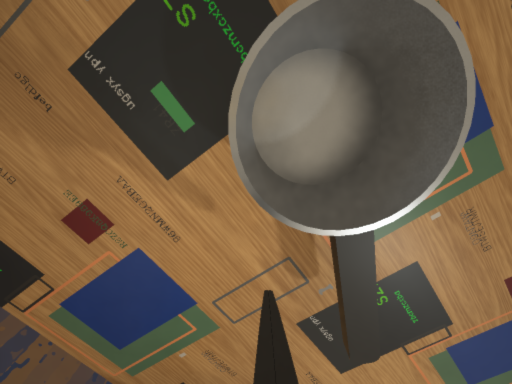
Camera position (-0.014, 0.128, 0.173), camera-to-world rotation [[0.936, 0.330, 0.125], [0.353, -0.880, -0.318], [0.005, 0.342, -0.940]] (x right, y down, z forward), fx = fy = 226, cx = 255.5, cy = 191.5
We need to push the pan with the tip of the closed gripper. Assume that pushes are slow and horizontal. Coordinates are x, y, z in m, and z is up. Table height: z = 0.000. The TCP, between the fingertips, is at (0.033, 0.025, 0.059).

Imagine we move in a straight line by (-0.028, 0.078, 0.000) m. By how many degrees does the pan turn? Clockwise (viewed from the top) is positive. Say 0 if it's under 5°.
21

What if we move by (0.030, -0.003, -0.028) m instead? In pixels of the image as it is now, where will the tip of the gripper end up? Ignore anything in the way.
(299, 281)
